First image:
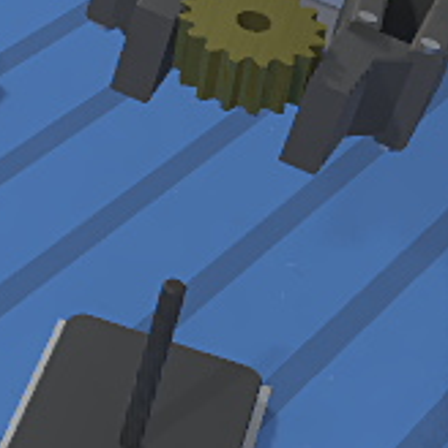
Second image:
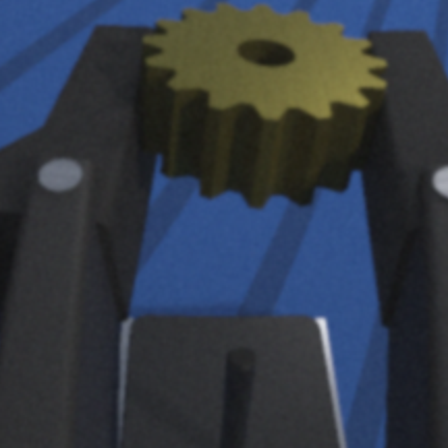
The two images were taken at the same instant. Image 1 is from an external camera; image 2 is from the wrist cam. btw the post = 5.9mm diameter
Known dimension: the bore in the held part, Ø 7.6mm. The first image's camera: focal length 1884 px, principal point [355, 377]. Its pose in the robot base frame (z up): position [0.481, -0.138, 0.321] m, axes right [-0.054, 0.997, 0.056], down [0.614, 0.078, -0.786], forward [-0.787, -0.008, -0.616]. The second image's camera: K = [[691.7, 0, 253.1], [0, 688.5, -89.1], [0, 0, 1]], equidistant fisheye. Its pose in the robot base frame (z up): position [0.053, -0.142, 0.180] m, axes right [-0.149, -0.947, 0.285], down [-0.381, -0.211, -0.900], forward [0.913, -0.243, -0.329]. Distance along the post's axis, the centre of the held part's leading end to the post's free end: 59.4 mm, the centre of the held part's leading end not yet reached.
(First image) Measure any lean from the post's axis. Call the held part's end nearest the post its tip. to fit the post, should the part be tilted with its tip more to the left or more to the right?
left

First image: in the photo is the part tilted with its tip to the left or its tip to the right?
right

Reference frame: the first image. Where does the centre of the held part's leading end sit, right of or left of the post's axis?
right

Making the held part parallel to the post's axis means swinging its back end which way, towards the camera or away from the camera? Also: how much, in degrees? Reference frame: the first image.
away, 5 degrees

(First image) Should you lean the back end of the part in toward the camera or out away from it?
away

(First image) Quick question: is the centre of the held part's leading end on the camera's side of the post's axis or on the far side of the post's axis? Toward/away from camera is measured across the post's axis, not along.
far side
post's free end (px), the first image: [175, 284]
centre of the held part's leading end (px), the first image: [244, 70]
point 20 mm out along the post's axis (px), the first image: [194, 217]
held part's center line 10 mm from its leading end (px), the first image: [251, 32]
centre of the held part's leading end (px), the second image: [253, 135]
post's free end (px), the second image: [241, 357]
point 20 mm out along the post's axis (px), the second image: [247, 298]
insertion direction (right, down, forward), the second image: [-0.06, 0.93, 0.36]
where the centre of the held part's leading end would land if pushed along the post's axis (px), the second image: [234, 364]
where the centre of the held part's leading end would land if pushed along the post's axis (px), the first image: [182, 281]
